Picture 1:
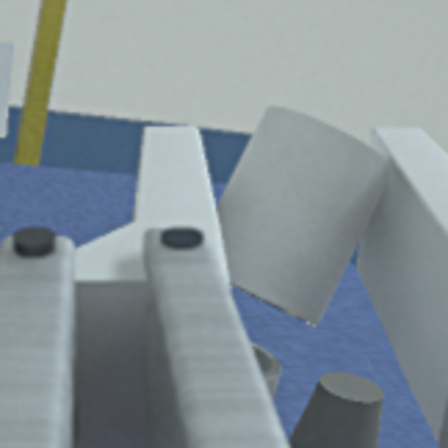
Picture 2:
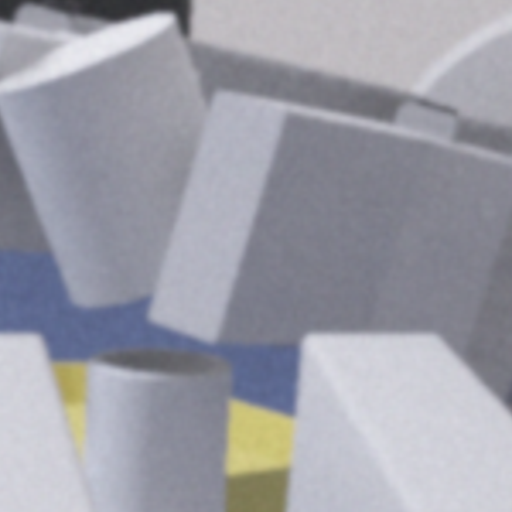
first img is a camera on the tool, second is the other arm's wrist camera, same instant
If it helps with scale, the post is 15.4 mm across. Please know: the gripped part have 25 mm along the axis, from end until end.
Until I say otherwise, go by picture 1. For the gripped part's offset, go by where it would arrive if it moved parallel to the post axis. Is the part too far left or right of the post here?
right
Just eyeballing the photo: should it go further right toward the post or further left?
It should go further left.
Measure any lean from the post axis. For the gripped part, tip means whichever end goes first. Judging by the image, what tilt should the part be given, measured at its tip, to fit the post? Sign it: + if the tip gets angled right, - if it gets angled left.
13°
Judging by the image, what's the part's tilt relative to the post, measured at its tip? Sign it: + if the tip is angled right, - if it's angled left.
-13°
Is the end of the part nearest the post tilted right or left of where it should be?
left
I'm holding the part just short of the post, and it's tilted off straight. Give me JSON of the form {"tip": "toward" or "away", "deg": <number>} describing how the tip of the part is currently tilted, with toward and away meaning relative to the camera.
{"tip": "toward", "deg": 19}
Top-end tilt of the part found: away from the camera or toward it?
The top end is tilted 19° away from the camera.
